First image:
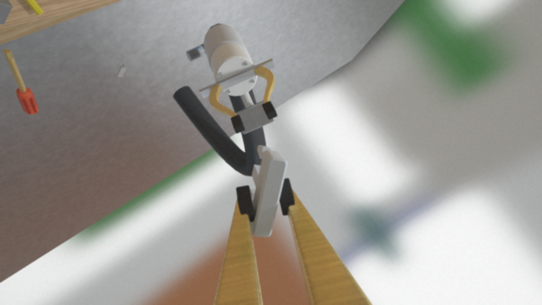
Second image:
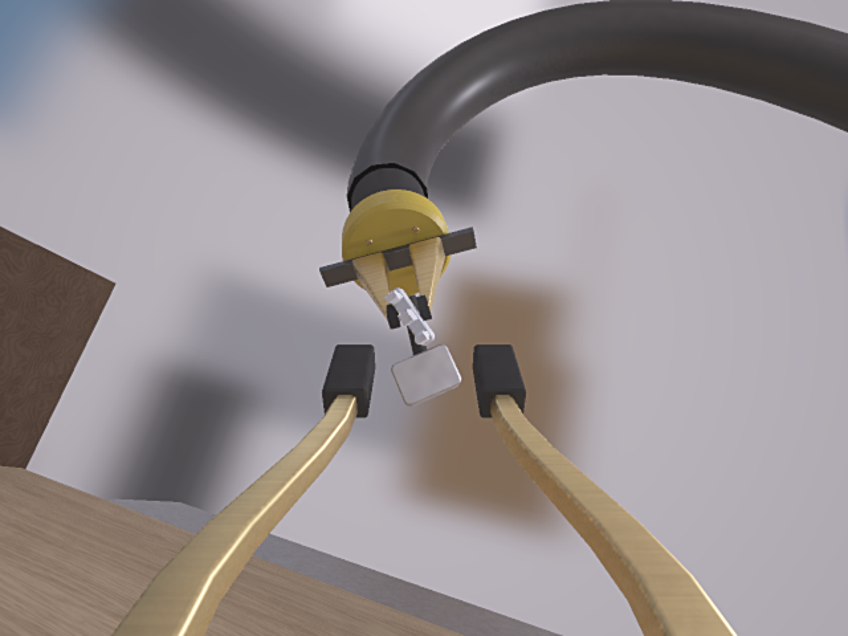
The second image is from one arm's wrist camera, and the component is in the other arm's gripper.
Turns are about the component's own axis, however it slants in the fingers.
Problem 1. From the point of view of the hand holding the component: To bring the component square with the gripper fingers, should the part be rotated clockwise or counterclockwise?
Counterclockwise

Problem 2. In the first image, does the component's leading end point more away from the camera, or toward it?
Away

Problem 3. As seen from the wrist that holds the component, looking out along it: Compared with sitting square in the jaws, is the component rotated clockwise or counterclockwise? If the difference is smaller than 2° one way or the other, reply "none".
Clockwise

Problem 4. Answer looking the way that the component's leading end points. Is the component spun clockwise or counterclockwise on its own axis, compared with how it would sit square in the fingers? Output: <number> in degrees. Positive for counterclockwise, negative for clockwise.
-21

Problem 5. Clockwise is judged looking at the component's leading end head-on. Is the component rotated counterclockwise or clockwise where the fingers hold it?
Counterclockwise
